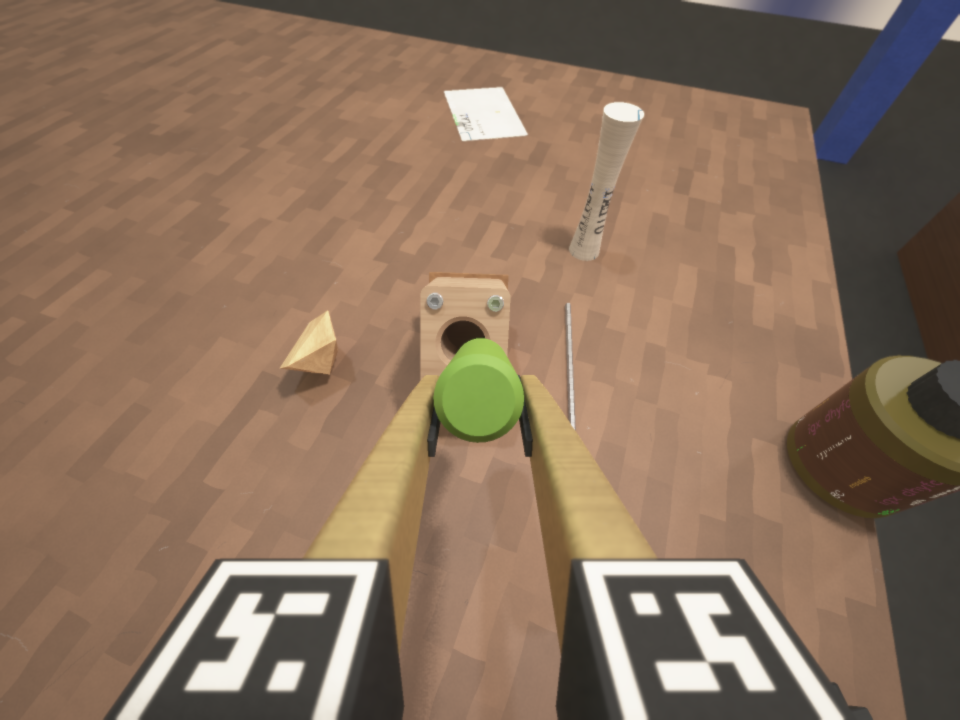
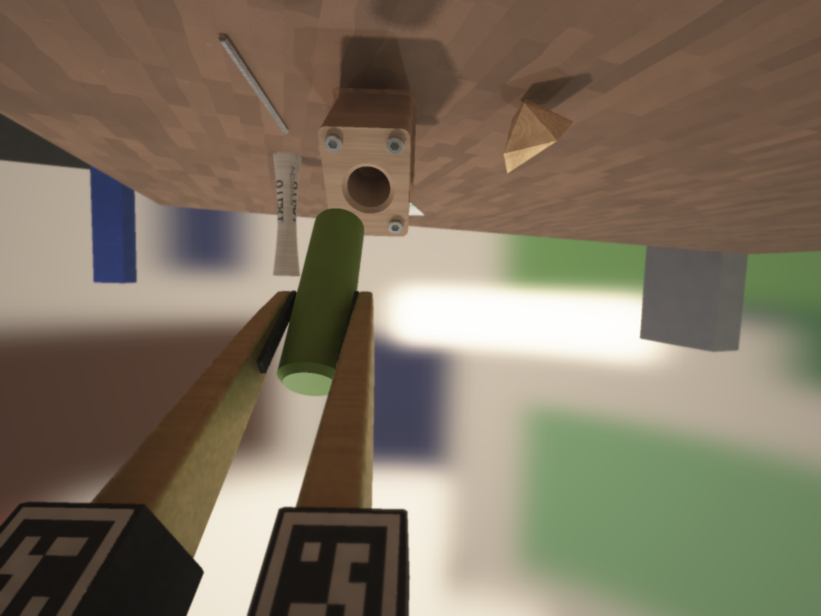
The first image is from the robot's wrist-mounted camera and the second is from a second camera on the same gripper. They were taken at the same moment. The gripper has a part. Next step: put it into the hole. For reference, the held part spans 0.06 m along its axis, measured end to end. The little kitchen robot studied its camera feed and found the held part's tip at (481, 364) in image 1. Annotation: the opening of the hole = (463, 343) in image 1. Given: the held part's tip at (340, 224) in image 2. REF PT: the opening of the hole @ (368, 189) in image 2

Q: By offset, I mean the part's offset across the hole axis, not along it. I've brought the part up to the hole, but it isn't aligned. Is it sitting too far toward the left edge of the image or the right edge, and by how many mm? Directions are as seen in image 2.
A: The left edge, 6.6 mm
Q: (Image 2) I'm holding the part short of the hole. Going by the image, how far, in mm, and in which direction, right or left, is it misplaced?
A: 6.6 mm, left
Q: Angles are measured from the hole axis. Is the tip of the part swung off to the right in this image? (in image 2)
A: No.
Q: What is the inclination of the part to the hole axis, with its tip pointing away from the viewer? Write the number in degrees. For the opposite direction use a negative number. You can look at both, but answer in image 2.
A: -9
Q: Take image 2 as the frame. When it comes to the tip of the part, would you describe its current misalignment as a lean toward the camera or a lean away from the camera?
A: Toward
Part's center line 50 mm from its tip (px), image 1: (479, 391)
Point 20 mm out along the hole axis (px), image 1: (460, 357)
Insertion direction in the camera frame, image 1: [0.00, -0.26, 0.97]
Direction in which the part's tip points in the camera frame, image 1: [0.01, -0.10, 0.99]
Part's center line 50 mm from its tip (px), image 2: (317, 349)
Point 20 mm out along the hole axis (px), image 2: (362, 215)
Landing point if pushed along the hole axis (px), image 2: (351, 188)
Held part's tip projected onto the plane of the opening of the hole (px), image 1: (480, 344)
